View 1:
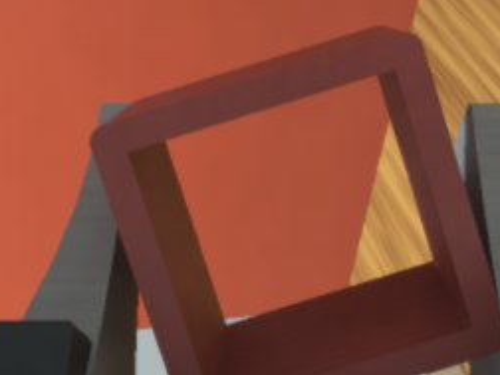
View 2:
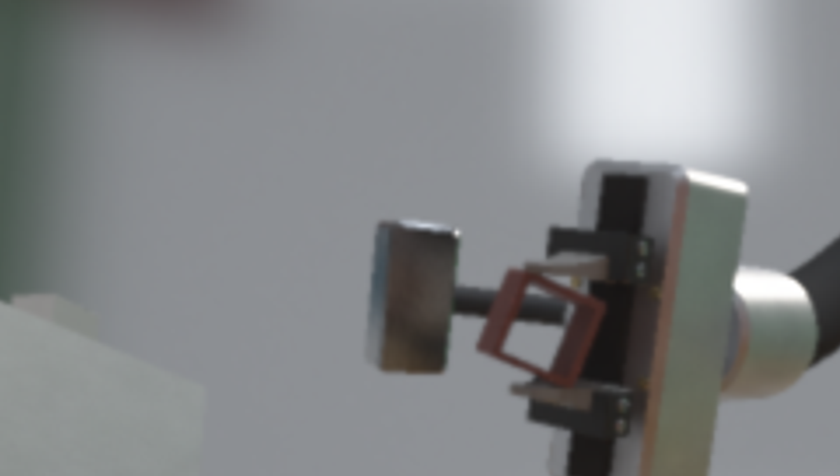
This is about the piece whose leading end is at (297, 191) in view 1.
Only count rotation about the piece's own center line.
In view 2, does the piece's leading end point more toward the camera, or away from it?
toward
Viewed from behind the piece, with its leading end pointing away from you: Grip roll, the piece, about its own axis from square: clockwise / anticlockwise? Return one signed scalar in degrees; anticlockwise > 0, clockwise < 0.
17.2
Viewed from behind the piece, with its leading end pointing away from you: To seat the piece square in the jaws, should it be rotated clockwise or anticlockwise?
clockwise
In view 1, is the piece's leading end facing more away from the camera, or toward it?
away
